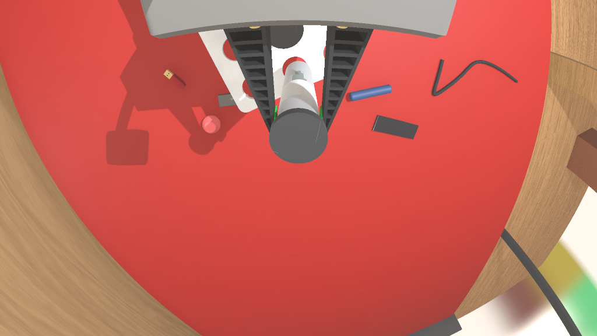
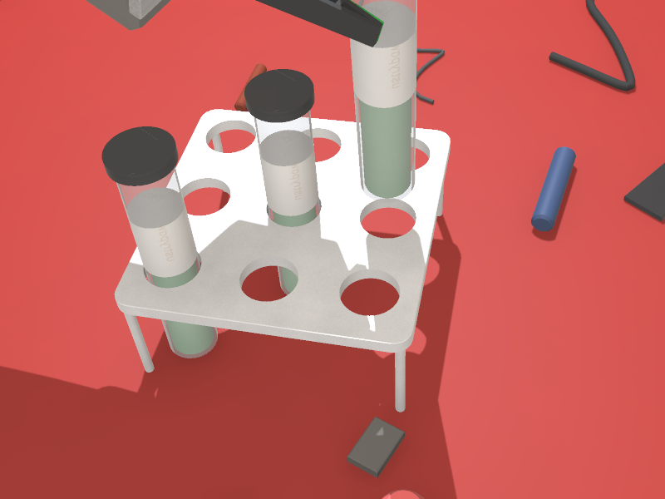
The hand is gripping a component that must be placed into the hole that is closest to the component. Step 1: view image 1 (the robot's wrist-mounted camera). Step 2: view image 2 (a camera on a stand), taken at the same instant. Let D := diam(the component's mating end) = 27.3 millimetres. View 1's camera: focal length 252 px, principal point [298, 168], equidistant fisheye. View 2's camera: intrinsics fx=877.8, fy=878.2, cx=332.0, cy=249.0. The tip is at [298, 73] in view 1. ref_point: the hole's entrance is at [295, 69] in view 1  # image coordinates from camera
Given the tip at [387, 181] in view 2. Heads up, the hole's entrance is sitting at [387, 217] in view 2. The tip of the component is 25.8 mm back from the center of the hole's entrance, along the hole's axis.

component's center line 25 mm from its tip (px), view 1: [298, 79]
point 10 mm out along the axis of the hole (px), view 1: [296, 70]
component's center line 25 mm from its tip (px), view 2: [386, 149]
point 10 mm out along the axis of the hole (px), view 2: [387, 204]
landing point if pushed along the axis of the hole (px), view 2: [388, 217]
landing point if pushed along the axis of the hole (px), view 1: [295, 69]

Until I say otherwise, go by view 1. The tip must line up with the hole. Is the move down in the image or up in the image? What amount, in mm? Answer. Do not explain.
0.2 mm up

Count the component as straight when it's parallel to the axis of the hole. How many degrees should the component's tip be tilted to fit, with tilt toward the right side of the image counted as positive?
-8°

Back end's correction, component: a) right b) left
a

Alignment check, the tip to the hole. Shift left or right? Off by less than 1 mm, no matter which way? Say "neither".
neither

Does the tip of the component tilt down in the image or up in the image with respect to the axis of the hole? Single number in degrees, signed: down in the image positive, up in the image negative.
-5

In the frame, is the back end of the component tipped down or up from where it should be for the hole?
down
